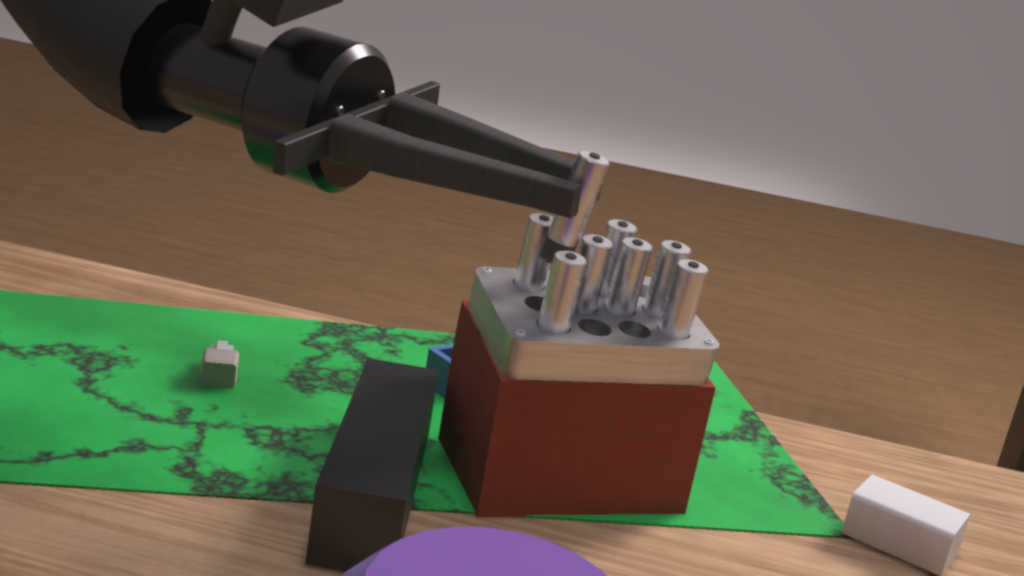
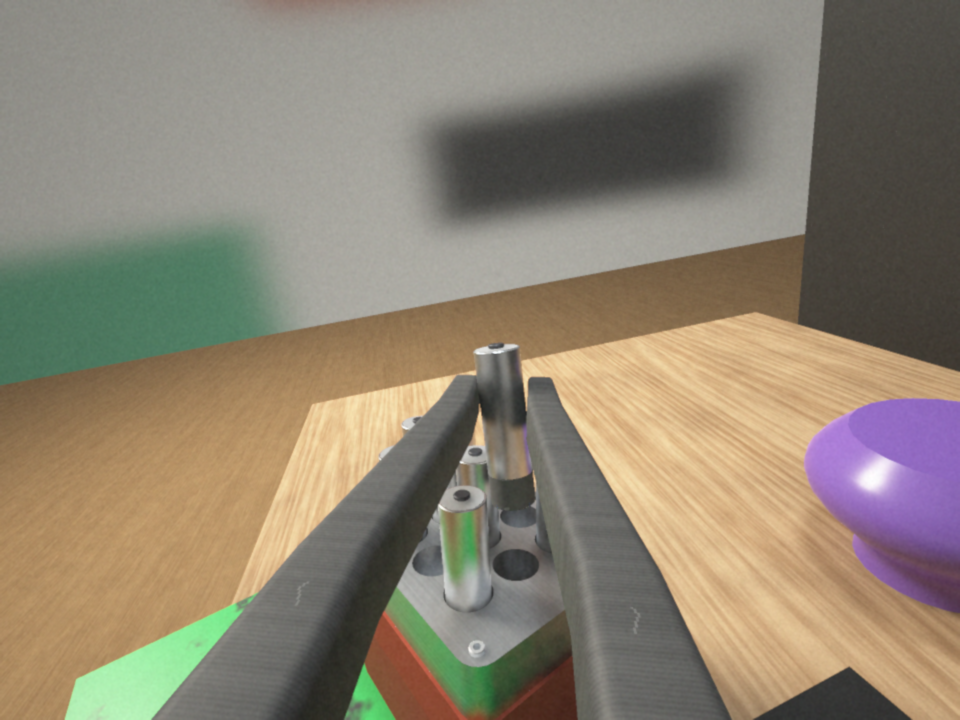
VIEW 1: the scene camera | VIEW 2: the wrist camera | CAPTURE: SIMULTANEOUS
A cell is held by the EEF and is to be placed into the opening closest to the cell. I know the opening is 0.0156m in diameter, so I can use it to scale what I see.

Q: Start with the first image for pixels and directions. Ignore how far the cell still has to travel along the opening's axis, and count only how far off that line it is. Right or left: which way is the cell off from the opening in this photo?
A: It's off to the right.

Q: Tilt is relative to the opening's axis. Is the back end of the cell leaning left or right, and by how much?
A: Right, 7°

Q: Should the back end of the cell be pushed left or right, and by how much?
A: Left, 7°

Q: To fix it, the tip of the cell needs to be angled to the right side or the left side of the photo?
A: It needs to be angled to the right side.

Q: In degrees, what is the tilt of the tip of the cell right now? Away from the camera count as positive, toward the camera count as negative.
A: -2°

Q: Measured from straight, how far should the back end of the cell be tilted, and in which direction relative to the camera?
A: 2°, toward the camera

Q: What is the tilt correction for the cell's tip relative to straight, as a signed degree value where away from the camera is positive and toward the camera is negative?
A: +2°
